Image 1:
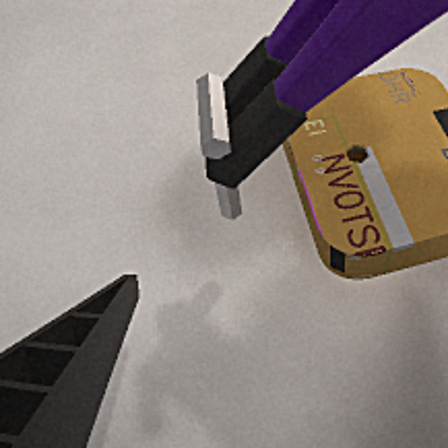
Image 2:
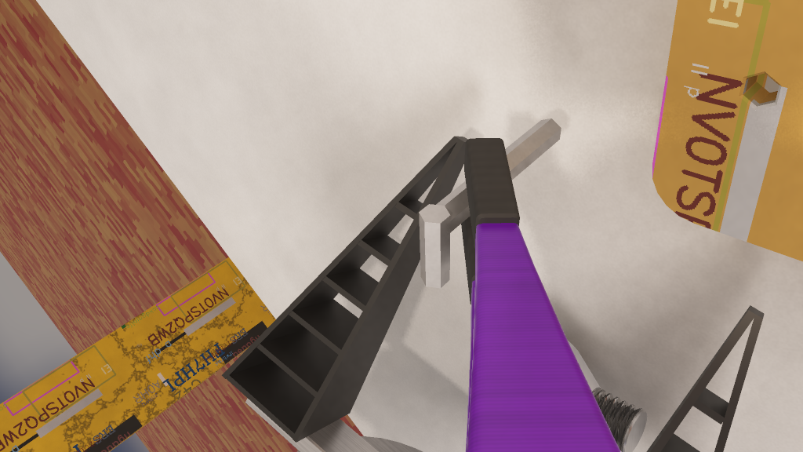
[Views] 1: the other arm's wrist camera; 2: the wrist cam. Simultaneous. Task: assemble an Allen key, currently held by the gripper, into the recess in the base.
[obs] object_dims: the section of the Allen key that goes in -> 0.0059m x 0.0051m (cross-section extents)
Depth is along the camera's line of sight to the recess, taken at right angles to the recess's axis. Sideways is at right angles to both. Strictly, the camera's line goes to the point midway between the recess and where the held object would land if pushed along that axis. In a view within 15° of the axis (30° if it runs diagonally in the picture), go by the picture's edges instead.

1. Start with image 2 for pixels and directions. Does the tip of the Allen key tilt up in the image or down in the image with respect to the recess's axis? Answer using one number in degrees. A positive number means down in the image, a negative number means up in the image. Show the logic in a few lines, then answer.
Tip at x=551, y=129
30 mm back along its center line: x=468, y=197
If it were straight, that would be at x=468, y=192
The difference has a component of 3.9 px down in the image
At about 5.12 px/mm, that's 3.9 / 5.12 = 0.8 mm
Its tail end leans asin(0.8 / 30) = 2° that way, so its tip points up in the image
=> -2
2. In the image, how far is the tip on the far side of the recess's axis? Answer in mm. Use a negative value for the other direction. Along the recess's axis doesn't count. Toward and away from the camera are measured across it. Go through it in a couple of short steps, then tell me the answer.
Image 2: tip at x=551, y=129, recess at x=759, y=91
Image 1: tip at x=231, y=211, recess at x=357, y=153
Let g be the gap along the axis, d the offset away from image 2's camera, and s the offset downward in image 2
s ≈ -21.0 mm
In image 2 it looks 31.6 mm out along the axis: 0.48 g + 0.87 d + 0.13 s = 31.6
In image 1 it looks -16.3 mm out along the axis: 0.67 g - 0.72 d - 0.2 s = -16.3
Solving: g = 7.4 mm, d = 35.4 mm
=> 35.4
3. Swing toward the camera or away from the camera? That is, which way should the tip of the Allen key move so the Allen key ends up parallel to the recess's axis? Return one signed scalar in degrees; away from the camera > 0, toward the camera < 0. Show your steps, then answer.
If it were straight, the Allen key would be seen about 41° from end-on
It's seen about 43° from end-on
Its tail end leans 43 - 41 = 2° away from the camera, so its tip points toward the camera
=> 2
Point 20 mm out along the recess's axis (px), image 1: x=360, y=101
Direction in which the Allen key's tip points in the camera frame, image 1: [0.02, 0.69, 0.72]
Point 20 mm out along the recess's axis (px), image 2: x=714, y=137
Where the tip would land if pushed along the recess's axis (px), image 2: x=569, y=115
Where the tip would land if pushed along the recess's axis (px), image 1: x=234, y=228
